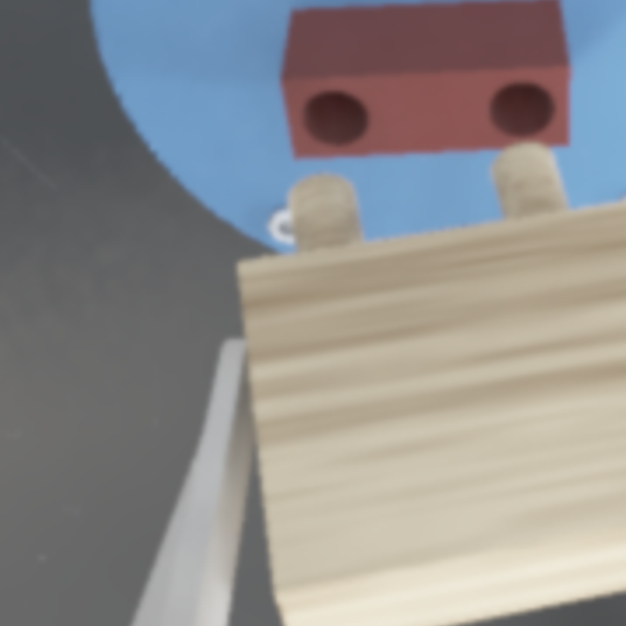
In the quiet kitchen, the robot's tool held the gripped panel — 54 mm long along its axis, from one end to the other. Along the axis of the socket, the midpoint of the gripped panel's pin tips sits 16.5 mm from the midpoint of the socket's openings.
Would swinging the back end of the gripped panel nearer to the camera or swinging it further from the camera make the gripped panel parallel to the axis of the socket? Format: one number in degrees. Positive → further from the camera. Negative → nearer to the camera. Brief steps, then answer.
If it were straight, the gripped panel would be seen about 38° from end-on
It's seen about 50° from end-on
Its back end leans 50 - 38 = 12° further from the camera, so its leading end points nearer to the camera
So: -12
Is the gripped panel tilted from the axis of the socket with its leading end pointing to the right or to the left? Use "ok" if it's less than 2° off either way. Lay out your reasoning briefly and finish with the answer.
Leading end at (422, 176)
50 mm back along its center line: (507, 546)
If it were straight, that would be at (420, 503)
The difference has a component of 89.1 px to the right
At about 10.19 px/mm, that's 89.1 / 10.19 = 8.7 mm
Its back end leans asin(8.7 / 50) = 10° that way, so its leading end points to the left
So: Left
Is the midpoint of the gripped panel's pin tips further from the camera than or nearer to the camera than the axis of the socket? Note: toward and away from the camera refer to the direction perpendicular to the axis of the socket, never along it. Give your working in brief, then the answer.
Leading end at (422, 176), socket at (429, 114)
Gap along the axis ≈ 16.5 mm
Pushed straight in, it lands at (422, 100)
Its miss has a component of 14.0 px nearer to the camera
Scale that way ≈ 6.14 px/mm
Offset = 14.0 / 6.14 = 2.3 mm
So: Nearer
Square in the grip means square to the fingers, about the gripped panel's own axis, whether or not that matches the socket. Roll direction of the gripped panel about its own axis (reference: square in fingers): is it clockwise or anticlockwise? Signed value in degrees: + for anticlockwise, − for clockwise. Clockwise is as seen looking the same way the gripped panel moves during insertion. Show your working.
Across its leading end, its midline runs from (288, 197) to (551, 157)
Square in the fingers, that would run from (289, 200) to (551, 154)
So it's rolled about 2° clockwise
So: -2
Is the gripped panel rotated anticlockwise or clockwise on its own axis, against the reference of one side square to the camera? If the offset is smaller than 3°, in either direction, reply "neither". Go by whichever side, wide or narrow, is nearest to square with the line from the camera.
Clockwise
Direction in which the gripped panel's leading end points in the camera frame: [-0.21, -0.79, 0.57]
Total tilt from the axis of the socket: 15°
